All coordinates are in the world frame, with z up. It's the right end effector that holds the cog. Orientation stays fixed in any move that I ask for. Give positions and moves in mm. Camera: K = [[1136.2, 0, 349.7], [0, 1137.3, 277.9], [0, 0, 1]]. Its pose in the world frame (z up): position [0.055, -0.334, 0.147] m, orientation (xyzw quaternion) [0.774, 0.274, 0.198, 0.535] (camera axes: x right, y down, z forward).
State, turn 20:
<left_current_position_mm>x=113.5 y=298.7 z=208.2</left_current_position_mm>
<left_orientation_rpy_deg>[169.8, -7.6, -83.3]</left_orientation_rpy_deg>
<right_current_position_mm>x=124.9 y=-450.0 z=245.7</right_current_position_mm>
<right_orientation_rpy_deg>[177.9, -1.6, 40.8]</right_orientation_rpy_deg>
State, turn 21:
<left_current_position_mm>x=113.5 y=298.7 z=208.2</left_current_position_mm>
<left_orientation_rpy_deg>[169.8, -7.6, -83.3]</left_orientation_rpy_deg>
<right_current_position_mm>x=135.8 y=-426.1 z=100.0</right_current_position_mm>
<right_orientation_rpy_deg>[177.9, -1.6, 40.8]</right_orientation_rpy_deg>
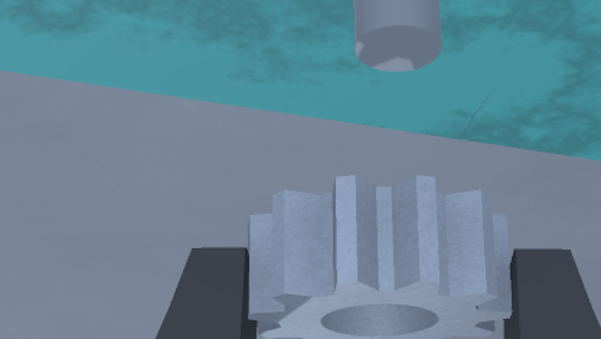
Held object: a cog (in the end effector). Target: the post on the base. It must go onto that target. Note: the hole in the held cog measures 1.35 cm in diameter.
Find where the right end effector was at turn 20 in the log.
x=124.9 y=-450.0 z=245.7
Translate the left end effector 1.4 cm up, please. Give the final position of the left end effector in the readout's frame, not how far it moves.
x=113.5 y=298.7 z=222.2
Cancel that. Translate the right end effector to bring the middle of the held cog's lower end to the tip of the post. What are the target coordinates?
x=134.1 y=-419.6 z=80.2
